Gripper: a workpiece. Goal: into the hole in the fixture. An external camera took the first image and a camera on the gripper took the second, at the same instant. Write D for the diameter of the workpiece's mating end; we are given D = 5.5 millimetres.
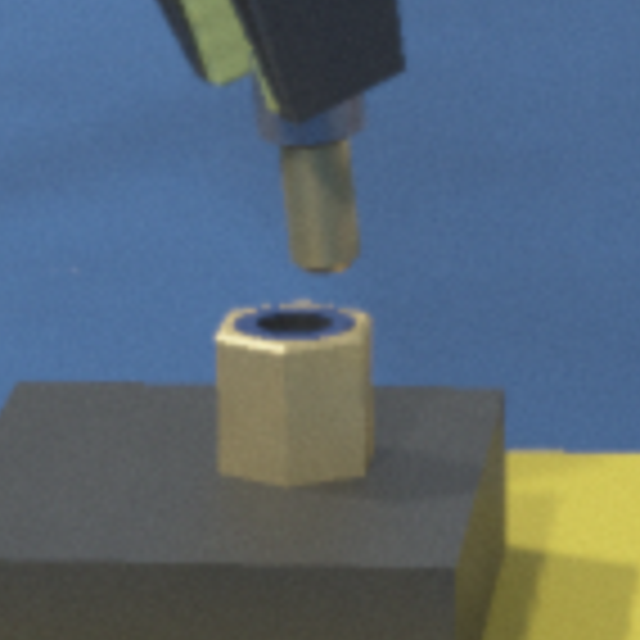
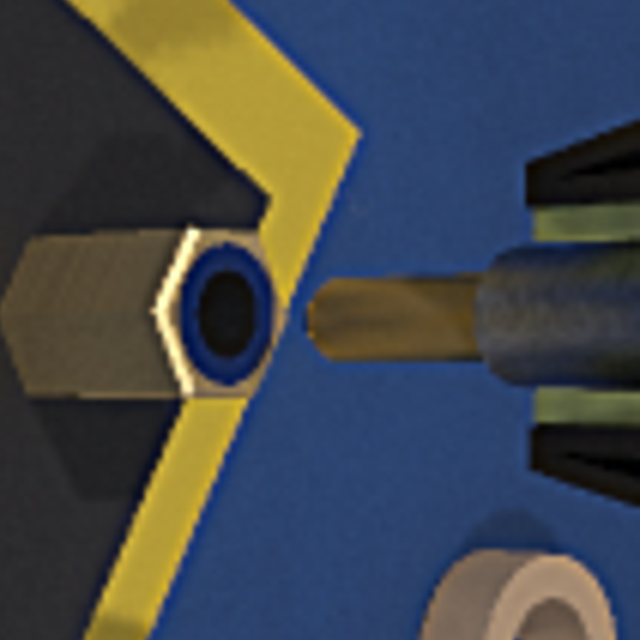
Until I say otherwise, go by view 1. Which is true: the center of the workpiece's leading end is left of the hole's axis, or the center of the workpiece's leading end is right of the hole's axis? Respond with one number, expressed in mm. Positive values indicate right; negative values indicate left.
3
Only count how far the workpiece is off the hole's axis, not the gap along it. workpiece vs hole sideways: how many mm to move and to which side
3 mm, left
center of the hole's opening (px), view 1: (294, 323)
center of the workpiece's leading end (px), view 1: (327, 266)
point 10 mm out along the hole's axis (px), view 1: (291, 197)
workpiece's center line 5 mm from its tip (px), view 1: (320, 203)
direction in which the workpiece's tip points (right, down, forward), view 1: [0.11, 0.94, 0.33]
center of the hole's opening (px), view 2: (227, 314)
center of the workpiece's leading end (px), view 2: (326, 320)
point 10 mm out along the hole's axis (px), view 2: (403, 309)
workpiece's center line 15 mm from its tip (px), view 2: (608, 314)
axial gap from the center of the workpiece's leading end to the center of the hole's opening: 4 mm
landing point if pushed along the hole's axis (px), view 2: (253, 322)
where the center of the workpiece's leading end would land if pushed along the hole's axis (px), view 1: (328, 320)
